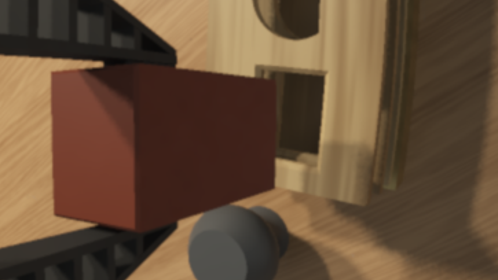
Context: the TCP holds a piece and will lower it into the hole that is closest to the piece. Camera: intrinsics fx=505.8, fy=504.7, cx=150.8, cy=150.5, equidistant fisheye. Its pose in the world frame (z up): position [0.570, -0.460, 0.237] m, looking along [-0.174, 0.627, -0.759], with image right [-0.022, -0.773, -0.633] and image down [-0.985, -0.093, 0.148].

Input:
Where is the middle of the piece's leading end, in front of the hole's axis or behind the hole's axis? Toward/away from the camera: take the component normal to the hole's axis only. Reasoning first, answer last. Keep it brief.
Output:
Tip at (240, 133), hole at (287, 118)
Gap along the axis ≈ 34.7 mm
Pushed straight in, it lands at (283, 122)
Its miss has a component of 4.7 px away from the viewer
Scale that way ≈ 2.32 px/mm
Offset = 4.7 / 2.32 = 2.0 mm
Answer: behind
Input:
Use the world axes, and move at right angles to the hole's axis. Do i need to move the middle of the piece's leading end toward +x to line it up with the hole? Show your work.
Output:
Move toward the bottom of the picture ≈ -1.5 mm, along [-0.96, -0.27, 0.00]
Move away from the viewer ≈ -2.0 mm, along [-0.27, 0.96, 0.00]
x: -1.5 × -0.96 + -2.0 × -0.27 = 2.0 mm
Answer: yes
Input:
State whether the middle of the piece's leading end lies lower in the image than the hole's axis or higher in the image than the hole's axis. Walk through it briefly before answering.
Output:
Tip at (240, 133), hole at (287, 118)
Gap along the axis ≈ 34.7 mm
Pushed straight in, it lands at (283, 122)
Its miss has a component of 3.8 px toward the bottom of the picture
Scale that way ≈ 2.58 px/mm
Offset = 3.8 / 2.58 = 1.5 mm
Answer: lower
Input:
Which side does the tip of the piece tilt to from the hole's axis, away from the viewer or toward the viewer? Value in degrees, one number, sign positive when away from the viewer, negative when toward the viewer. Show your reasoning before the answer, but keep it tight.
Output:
If it were straight, the piece would be seen about 30° from end-on
It's seen about 27° from end-on
Its rear end leans 30 - 27 = 3° toward the viewer, so its tip points away from the viewer
Answer: 3
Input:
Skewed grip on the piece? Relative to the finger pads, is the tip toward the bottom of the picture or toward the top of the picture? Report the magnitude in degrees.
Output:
0 deg
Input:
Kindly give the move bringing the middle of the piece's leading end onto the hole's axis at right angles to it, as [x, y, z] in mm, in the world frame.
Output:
[2.0, -1.6, 0.0]
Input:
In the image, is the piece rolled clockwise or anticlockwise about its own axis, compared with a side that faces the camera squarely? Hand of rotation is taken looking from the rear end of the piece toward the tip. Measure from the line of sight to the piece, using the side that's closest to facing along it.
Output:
clockwise
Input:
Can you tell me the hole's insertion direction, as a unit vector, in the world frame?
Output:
[0.00, 0.00, -1.00]
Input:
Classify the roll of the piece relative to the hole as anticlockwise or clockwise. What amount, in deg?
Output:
anticlockwise, 7 deg
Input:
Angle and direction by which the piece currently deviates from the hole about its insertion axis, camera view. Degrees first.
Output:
7° counterclockwise
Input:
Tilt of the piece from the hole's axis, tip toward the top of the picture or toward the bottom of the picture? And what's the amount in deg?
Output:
down, 4 deg
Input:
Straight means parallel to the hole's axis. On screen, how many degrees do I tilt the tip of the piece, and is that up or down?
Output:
4°, up
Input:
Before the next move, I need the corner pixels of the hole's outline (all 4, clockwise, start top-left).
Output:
(259, 69), (323, 75), (315, 168), (253, 156)
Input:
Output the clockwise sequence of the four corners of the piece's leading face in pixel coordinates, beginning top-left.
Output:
(207, 84), (274, 82), (273, 185), (207, 179)
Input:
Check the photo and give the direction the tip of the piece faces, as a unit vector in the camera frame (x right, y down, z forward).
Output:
[0.61, -0.07, 0.79]
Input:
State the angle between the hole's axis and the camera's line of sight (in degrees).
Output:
25 deg
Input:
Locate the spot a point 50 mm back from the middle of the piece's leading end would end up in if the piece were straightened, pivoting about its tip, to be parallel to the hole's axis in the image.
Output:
(141, 157)
